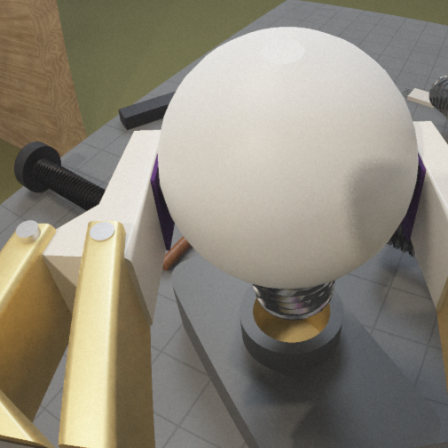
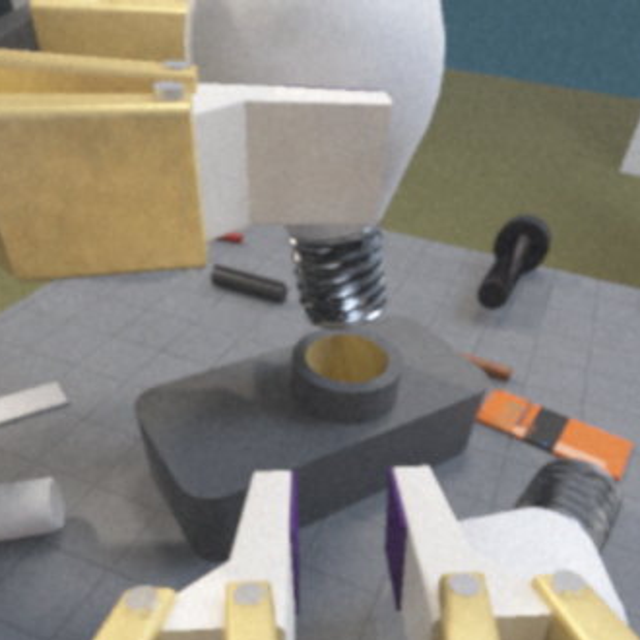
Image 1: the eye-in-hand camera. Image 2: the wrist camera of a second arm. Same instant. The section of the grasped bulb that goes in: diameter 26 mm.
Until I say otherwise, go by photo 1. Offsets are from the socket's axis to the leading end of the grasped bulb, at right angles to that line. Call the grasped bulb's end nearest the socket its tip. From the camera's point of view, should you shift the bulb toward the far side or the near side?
The far side

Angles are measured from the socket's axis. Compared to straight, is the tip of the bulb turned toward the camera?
No

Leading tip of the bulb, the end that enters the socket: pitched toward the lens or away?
Away

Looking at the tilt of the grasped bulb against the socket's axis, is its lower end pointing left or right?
right

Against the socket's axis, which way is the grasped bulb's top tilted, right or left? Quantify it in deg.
left, 2°
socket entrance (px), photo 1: [291, 309]
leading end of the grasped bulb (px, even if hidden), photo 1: [293, 285]
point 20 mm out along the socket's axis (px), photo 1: [292, 273]
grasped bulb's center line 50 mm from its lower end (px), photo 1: [289, 184]
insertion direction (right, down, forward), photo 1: [0.01, 0.84, 0.54]
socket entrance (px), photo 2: [347, 357]
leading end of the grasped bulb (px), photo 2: [343, 308]
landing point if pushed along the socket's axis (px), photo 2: [339, 357]
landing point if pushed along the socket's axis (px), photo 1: [293, 316]
